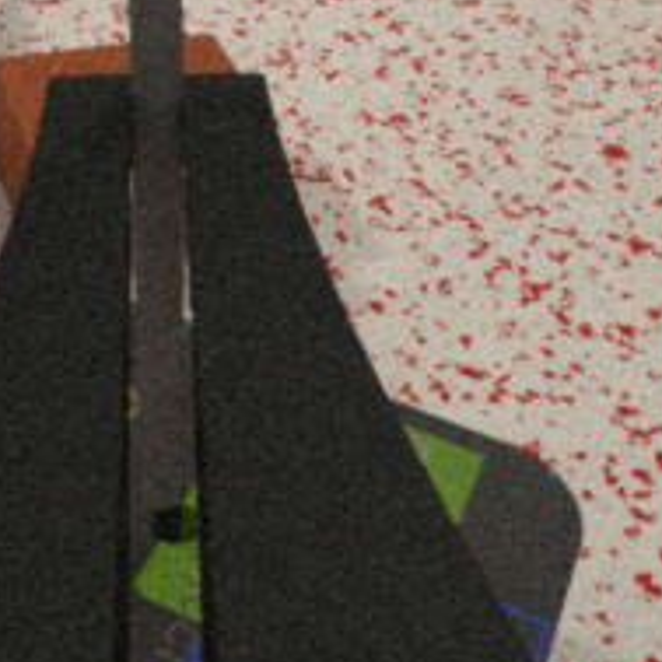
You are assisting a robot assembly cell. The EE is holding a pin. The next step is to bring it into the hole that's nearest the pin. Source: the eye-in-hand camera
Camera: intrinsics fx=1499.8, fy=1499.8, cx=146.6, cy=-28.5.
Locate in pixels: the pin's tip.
(162, 494)

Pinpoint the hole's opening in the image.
(175, 523)

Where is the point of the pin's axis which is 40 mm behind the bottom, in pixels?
(157, 116)

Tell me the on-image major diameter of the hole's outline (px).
53 px

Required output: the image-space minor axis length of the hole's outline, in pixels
43 px

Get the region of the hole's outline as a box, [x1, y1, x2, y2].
[149, 502, 202, 545]

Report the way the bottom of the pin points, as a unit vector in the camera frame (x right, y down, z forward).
[0.02, 0.89, 0.46]

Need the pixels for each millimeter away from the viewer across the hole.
9.0

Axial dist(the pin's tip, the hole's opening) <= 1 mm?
no

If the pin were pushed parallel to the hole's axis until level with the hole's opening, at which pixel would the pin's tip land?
(160, 521)

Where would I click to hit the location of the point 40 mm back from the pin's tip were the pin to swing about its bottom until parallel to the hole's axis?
(195, 126)

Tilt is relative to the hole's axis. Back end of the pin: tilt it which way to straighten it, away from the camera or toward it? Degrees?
Toward the camera, 2°

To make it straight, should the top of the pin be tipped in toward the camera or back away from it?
It should be tipped 2 degrees in toward the camera.

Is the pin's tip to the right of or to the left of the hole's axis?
left

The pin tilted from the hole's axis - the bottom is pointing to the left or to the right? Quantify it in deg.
right, 4°
